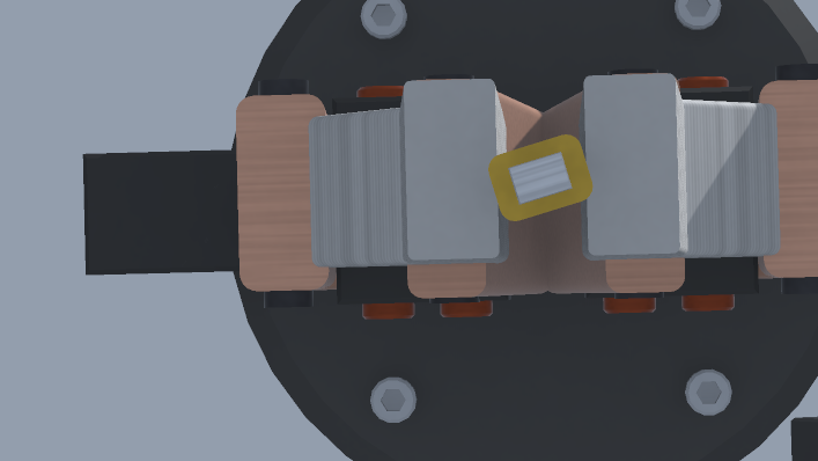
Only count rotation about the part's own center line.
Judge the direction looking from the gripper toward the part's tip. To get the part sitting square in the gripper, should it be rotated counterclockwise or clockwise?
Counterclockwise
